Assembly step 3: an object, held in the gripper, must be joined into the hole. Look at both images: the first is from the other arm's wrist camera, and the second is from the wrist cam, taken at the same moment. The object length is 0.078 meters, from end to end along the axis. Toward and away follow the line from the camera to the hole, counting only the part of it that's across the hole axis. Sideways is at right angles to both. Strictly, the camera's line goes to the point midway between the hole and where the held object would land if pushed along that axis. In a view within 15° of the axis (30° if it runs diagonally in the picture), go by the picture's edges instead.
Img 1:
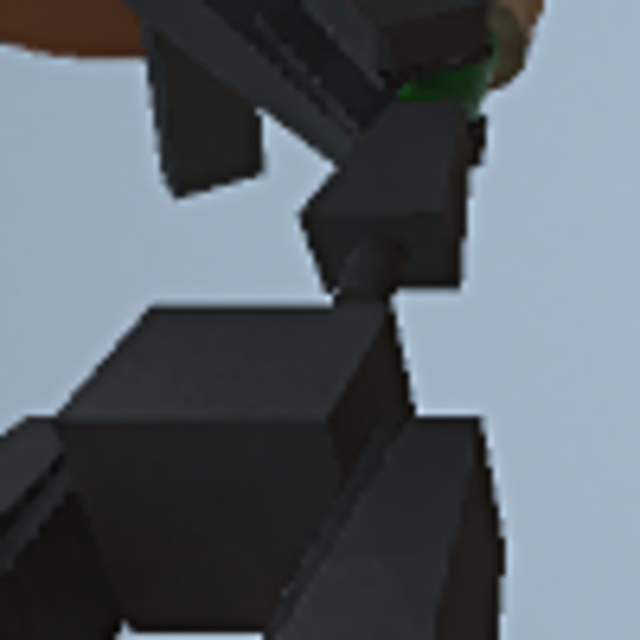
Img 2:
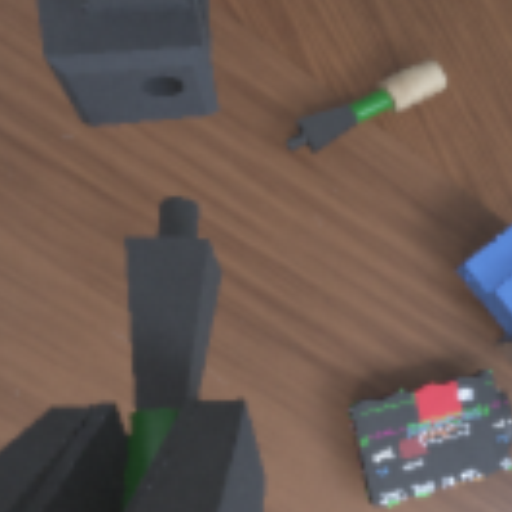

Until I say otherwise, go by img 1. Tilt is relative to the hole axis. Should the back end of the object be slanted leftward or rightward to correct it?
It should be slanted rightward.
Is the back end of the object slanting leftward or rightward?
It slants leftward.
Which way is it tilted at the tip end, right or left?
right
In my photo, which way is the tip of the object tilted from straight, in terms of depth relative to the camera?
Away from the camera
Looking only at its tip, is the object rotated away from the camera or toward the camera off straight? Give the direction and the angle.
Away from the camera, 7.7°
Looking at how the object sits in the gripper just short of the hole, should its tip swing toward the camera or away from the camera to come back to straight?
Its tip should swing 7.7° toward the camera.
